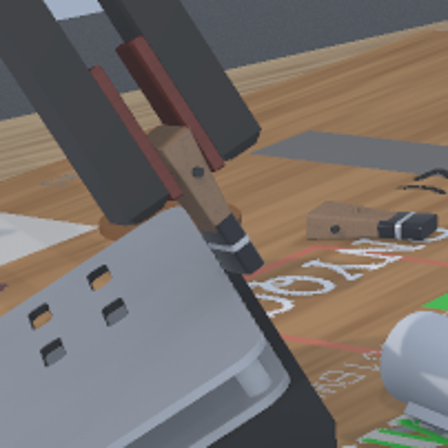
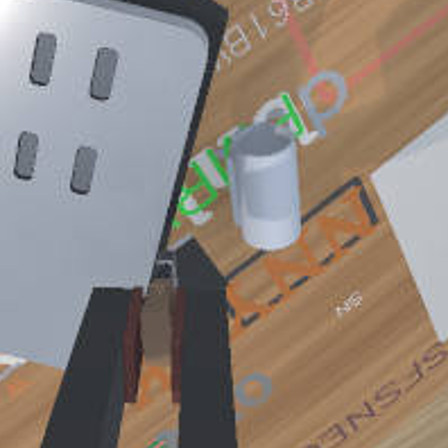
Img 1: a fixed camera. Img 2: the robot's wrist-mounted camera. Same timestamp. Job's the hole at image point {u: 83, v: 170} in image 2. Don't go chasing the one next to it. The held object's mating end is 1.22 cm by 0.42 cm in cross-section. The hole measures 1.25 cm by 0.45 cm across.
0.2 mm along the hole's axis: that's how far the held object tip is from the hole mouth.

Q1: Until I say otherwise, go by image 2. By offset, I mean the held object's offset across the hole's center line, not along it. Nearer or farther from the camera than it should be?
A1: farther
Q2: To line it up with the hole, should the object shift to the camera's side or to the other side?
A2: the camera's side
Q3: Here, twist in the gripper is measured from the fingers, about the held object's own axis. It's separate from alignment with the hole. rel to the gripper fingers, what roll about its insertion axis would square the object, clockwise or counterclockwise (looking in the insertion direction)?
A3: clockwise
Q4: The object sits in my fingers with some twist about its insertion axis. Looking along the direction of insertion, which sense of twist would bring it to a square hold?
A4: Clockwise
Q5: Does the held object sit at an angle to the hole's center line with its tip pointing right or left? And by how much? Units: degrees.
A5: 0 degrees
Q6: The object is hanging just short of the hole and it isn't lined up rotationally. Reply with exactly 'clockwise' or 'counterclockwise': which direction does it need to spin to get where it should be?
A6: clockwise
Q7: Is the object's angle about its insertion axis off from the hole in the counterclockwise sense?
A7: Yes.
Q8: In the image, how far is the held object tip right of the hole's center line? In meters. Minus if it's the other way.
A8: +0.0272
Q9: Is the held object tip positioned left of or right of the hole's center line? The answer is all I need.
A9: right
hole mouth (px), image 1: [114, 311]
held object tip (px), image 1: [245, 266]
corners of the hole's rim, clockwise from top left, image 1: [101, 309], [120, 296], [128, 314], [109, 327]
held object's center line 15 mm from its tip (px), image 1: [203, 202]
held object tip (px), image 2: [168, 269]
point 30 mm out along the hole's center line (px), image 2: [56, 230]
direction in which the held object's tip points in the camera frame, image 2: [0.01, -0.40, 0.92]
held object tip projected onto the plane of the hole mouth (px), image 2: [168, 269]
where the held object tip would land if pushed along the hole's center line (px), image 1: [245, 267]
